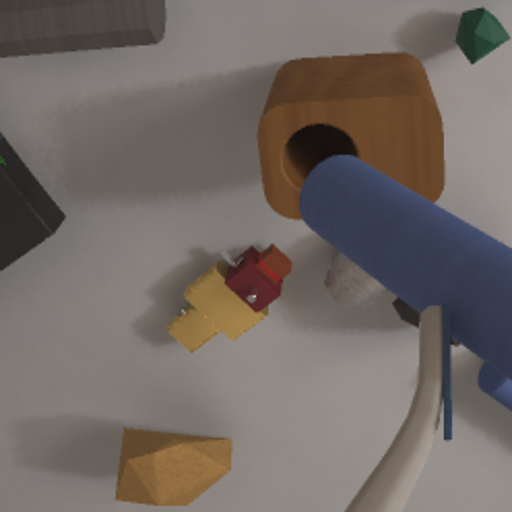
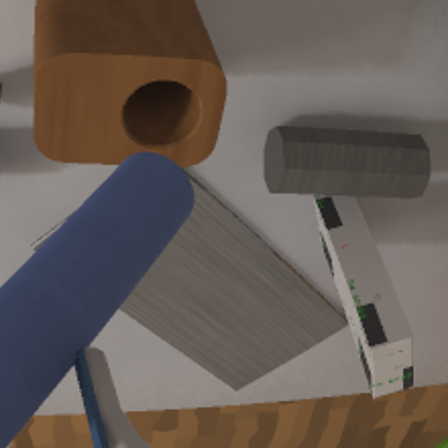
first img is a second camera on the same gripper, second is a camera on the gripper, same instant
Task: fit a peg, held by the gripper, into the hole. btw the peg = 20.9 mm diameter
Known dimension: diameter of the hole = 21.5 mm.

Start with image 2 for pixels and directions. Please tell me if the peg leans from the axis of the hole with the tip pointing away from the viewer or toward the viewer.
Away
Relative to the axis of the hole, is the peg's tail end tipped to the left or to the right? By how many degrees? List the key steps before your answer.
Tip at (156, 188)
50 mm back along its center line: (53, 307)
If it were straight, that would be at (182, 346)
The difference has a component of 120.9 px to the left
At about 4.99 px/mm, that's 120.9 / 4.99 = 24.2 mm
Its tail end leans asin(24.2 / 50) = 29° that way, so its tip points to the right
So: Left, 29 degrees
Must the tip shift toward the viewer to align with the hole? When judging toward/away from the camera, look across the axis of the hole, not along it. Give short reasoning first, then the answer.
Image 2: tip at (156, 188), hole at (162, 115)
Image 1: tip at (334, 193), hole at (320, 160)
Let g be the gap along the axis, d the offset away from image 2's camera, and s the offset to the right in image 2
s ≈ -5.3 mm
In image 2 it looks 17.1 mm out along the axis: 0.57 g + 0.82 d + 0.02 s = 17.1
In image 1 it looks 7.6 mm out along the axis: 0.37 g - 0.82 d + 0.43 s = 7.6
Solving: g = 28.8 mm, d = 1.0 mm
So: Yes
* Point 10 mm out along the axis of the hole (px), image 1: (318, 174)
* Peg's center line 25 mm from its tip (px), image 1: (391, 233)
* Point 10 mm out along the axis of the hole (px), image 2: (167, 136)
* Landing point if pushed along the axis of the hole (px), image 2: (144, 122)
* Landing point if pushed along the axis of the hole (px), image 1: (335, 151)
